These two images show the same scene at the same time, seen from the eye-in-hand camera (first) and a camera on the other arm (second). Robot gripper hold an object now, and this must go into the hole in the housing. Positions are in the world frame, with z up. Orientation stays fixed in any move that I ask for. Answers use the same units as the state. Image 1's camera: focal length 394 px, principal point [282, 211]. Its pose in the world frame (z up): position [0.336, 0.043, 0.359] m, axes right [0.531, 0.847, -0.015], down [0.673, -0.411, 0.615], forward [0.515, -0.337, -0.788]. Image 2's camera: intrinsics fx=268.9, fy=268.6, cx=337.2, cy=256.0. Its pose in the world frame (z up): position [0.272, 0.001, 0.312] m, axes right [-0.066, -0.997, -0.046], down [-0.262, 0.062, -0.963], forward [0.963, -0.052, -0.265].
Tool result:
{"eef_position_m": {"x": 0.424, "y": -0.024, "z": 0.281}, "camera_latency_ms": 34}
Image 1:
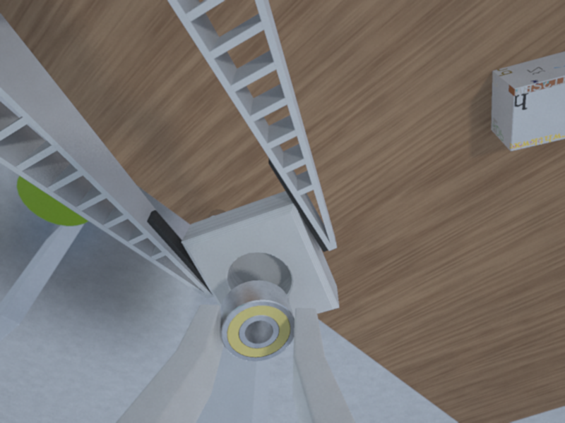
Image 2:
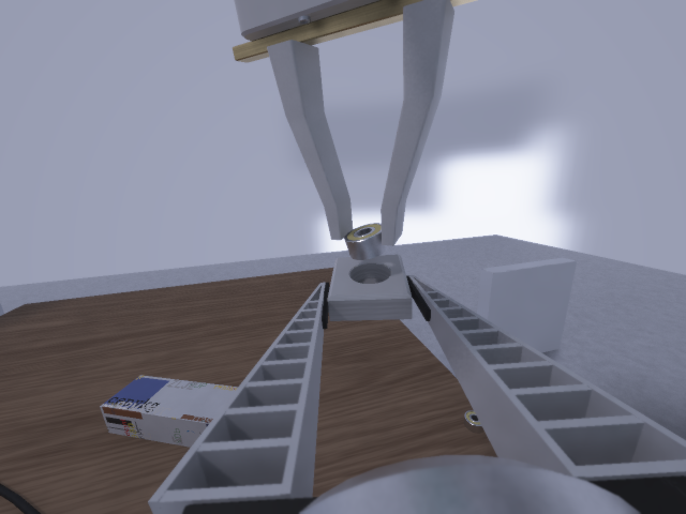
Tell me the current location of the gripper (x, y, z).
{"x": 0.424, "y": -0.024, "z": 0.281}
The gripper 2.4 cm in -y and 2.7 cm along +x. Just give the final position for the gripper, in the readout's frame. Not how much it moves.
{"x": 0.451, "y": -0.048, "z": 0.281}
